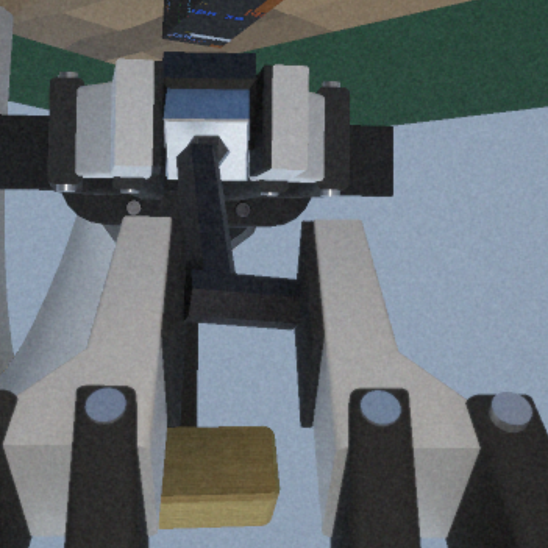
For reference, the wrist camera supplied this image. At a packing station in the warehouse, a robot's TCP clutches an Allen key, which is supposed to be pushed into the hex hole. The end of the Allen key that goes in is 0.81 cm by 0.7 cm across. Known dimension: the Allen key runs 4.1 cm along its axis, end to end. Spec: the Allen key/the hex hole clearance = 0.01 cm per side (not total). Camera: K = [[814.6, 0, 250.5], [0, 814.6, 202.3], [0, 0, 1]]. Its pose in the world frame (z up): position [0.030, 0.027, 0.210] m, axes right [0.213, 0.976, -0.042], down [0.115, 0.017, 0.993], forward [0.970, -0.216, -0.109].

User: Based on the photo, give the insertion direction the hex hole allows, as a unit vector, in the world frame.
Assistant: [0.65, -0.18, -0.73]

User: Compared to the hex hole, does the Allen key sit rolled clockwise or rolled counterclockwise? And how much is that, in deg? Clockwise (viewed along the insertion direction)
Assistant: clockwise, 12 degrees

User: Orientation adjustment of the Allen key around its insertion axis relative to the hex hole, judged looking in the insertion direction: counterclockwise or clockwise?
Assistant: counterclockwise

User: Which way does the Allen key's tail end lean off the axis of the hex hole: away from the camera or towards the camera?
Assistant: towards

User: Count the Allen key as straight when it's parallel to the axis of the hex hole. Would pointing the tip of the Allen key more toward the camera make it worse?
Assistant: No

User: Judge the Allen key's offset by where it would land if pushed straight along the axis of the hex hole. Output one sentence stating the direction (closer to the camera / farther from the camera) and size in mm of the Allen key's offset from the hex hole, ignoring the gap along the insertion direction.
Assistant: The Allen key is 4.3 mm closer to the camera.

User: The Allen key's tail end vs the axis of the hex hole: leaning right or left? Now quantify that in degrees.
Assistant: right, 6 degrees

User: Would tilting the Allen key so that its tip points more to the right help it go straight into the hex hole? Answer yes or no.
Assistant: yes

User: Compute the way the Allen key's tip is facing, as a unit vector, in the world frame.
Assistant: [0.66, -0.30, -0.69]
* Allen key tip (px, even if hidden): [197, 157]
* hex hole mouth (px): [206, 151]
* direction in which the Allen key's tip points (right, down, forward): [-0.12, -0.61, 0.78]
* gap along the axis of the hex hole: 7.6 mm
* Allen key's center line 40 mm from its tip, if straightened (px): [185, 324]
